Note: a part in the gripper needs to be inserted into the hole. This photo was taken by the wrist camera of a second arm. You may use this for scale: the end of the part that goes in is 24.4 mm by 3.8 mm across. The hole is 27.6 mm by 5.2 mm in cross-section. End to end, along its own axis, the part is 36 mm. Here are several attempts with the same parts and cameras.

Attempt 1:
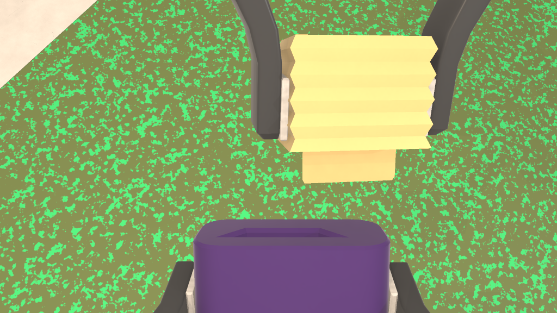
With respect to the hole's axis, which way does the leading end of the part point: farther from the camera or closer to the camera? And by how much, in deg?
Farther, 2°

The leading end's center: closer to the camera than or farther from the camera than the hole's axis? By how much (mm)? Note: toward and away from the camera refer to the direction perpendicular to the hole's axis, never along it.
Farther, 8 mm

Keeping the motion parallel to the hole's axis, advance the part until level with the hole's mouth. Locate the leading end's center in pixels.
[346, 223]

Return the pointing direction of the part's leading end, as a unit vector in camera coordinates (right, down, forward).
[0.00, 0.98, 0.19]

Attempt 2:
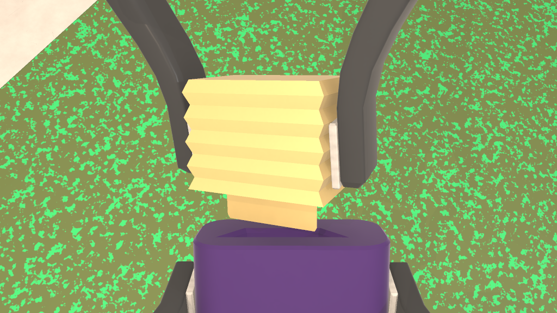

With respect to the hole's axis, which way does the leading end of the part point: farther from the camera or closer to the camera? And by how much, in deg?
Farther, 4°

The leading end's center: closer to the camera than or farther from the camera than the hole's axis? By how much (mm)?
Farther, 1 mm

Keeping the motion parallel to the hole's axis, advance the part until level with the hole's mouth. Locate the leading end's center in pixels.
[273, 230]

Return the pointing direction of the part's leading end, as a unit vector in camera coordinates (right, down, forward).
[0.02, 0.97, 0.22]

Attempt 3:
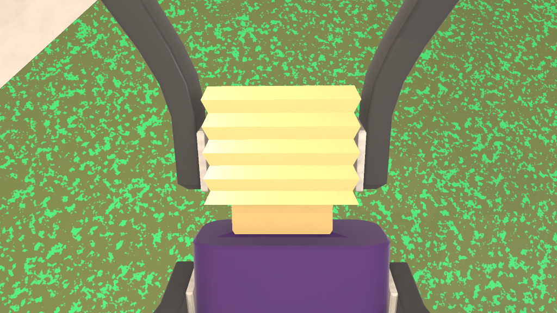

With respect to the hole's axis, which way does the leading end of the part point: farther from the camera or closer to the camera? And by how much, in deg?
0°

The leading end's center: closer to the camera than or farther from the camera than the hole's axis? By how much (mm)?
0 mm

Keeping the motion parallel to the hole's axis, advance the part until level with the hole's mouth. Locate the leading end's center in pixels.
[282, 232]

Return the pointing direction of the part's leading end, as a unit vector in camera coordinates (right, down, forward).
[0.01, 0.99, 0.15]

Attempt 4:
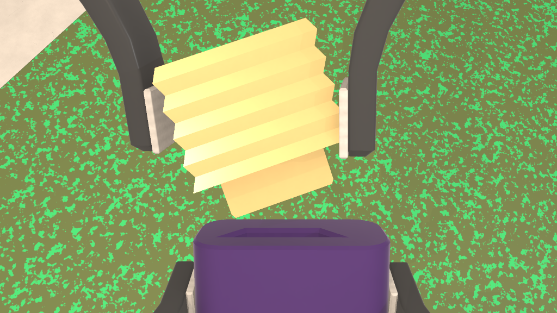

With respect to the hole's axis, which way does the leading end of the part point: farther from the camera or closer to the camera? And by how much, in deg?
0°

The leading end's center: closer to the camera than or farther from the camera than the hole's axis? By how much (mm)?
Closer, 6 mm

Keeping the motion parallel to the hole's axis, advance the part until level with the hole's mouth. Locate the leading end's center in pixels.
[283, 240]

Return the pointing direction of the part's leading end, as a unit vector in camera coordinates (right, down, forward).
[0.32, 0.94, 0.13]

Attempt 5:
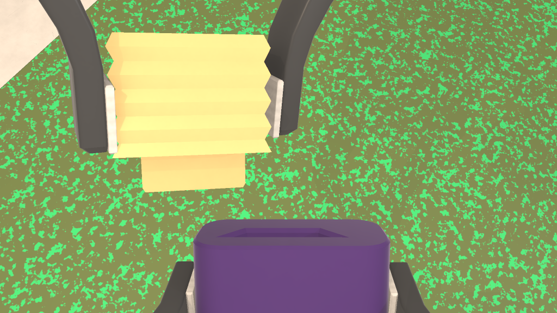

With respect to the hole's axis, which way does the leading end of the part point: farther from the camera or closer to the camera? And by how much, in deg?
0°

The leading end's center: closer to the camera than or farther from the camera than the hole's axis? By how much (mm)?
Farther, 3 mm

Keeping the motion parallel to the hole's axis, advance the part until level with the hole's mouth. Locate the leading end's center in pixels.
[196, 232]

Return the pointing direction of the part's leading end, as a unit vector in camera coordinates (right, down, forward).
[0.01, 0.99, 0.15]

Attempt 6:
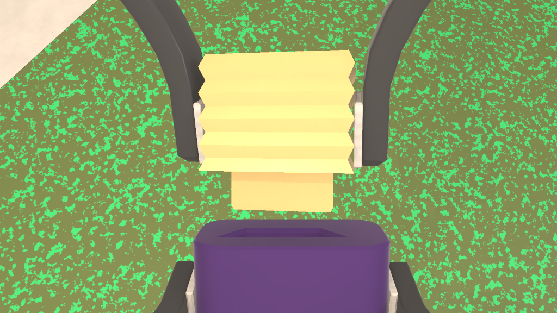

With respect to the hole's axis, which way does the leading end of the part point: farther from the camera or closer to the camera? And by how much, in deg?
Closer, 6°

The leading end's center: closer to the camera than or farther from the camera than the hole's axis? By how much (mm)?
Closer, 2 mm

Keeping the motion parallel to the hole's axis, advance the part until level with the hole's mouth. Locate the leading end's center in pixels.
[282, 235]

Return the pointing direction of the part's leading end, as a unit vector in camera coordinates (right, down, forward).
[0.00, 1.00, 0.03]

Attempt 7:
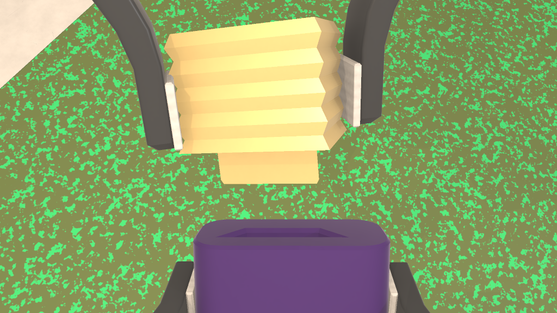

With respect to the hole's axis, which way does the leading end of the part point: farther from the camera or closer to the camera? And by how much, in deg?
Farther, 4°

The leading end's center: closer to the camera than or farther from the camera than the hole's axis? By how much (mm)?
Closer, 2 mm

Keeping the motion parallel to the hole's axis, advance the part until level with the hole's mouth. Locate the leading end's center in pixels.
[271, 234]

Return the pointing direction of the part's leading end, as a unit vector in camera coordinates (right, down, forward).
[0.09, 0.97, 0.21]

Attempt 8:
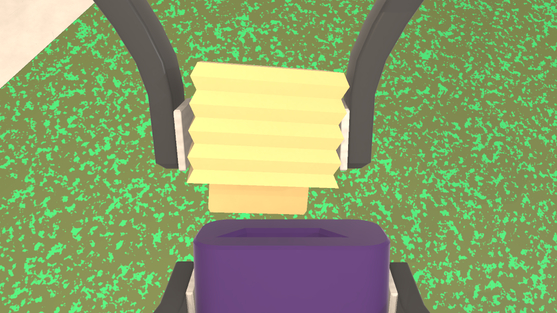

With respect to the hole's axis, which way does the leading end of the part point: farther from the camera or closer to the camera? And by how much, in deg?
Farther, 3°

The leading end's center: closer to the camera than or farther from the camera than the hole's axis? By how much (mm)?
Farther, 2 mm

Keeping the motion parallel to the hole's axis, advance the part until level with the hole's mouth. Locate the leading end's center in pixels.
[257, 229]

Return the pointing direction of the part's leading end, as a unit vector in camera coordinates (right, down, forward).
[-0.08, 0.98, 0.20]
